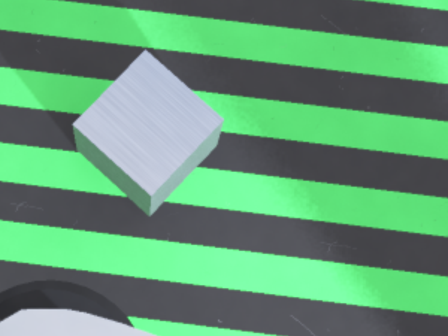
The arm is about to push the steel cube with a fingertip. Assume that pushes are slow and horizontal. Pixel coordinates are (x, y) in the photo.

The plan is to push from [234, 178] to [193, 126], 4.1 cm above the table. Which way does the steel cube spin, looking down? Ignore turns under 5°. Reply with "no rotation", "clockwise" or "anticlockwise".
anticlockwise
